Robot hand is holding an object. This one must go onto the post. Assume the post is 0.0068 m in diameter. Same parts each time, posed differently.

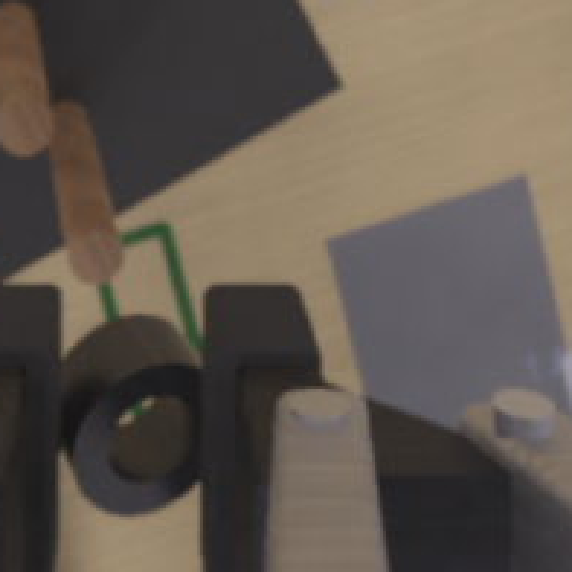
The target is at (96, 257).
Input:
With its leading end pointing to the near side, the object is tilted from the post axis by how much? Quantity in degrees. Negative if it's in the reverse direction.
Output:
+9.8

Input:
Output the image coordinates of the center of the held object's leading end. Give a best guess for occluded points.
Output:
(120, 384)

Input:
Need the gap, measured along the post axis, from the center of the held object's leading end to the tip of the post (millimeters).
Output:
25.7 mm

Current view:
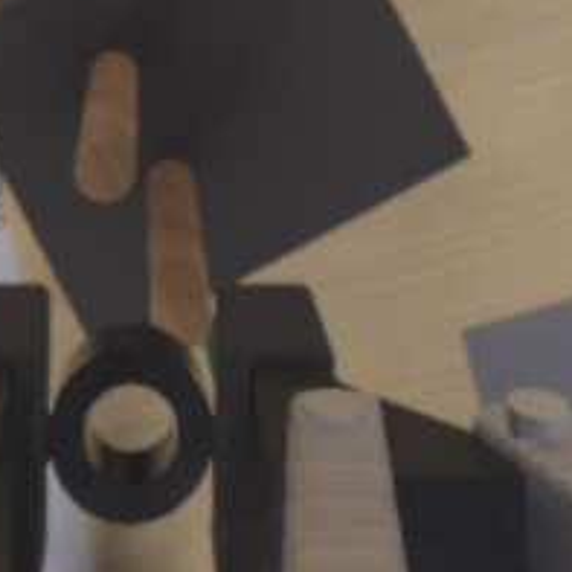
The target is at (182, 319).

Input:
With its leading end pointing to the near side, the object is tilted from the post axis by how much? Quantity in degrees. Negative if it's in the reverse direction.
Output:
-7.5

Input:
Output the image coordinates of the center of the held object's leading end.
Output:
(131, 403)

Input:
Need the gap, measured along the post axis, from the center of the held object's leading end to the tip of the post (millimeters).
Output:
12.7 mm

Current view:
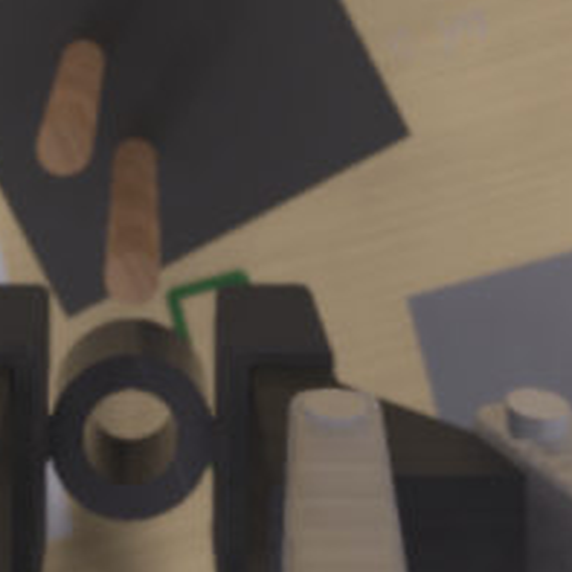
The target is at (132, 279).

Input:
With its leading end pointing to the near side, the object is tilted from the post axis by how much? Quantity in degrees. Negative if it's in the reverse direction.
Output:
0.0

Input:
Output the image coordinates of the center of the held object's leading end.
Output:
(131, 394)

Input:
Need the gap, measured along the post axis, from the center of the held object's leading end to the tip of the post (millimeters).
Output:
29.7 mm

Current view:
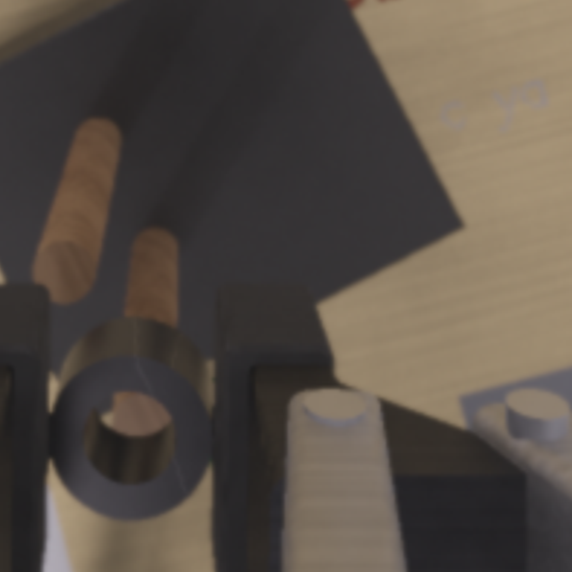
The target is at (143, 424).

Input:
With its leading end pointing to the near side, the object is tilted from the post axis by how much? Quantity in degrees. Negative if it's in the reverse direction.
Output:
+1.6

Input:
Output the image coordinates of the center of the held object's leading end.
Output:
(136, 392)

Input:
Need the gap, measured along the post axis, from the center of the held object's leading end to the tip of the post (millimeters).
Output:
9.5 mm

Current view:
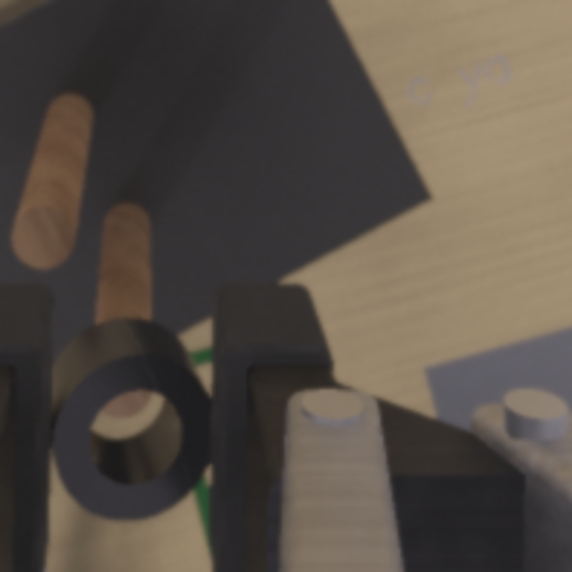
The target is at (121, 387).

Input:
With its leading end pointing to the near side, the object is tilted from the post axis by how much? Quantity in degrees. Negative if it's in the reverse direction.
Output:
+0.5

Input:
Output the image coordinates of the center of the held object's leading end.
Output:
(121, 393)

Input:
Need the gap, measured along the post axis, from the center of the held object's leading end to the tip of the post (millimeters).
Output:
10.7 mm

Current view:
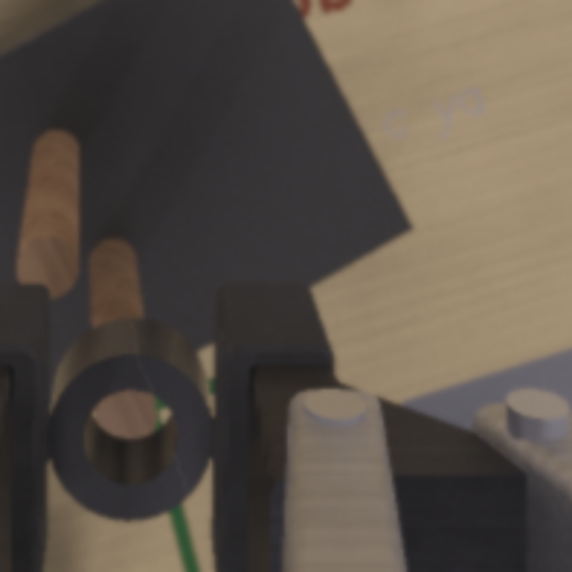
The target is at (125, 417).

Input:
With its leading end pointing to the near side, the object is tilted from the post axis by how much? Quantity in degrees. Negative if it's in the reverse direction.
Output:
+2.0

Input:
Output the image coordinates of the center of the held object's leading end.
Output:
(131, 394)

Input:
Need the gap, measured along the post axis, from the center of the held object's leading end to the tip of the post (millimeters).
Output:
11.8 mm

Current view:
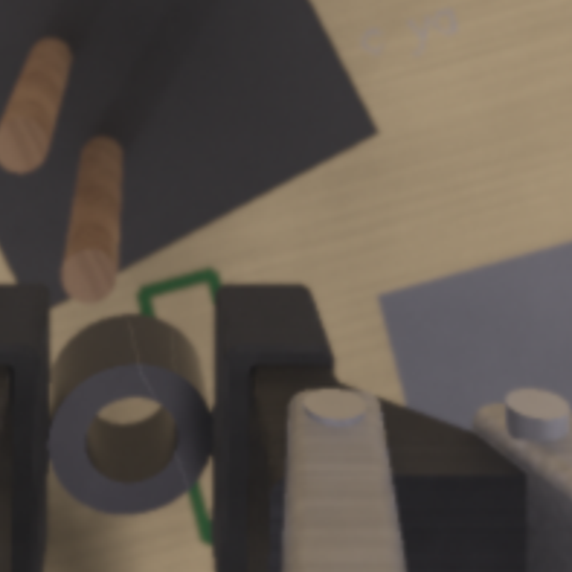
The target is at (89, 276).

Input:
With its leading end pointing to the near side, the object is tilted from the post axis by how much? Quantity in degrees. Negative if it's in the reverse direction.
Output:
+9.2

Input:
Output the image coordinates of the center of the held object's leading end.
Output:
(126, 383)

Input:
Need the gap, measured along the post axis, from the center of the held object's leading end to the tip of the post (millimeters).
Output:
29.7 mm

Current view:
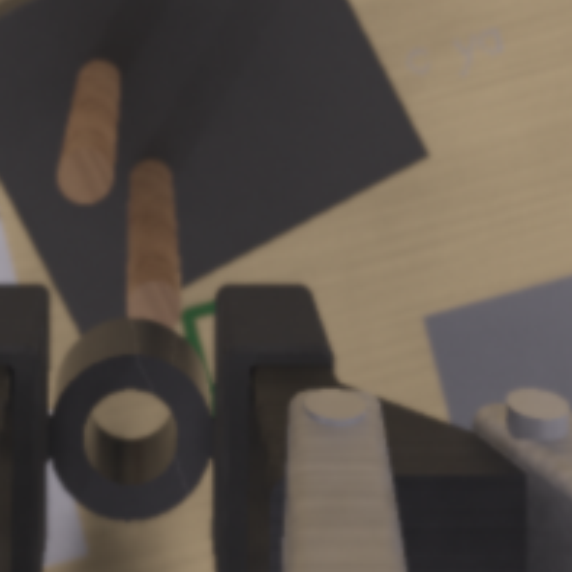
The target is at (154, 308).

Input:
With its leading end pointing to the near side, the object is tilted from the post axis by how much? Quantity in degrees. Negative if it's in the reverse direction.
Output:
0.0

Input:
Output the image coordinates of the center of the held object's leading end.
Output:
(131, 394)

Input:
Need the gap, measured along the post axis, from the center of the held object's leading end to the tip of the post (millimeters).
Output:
28.2 mm
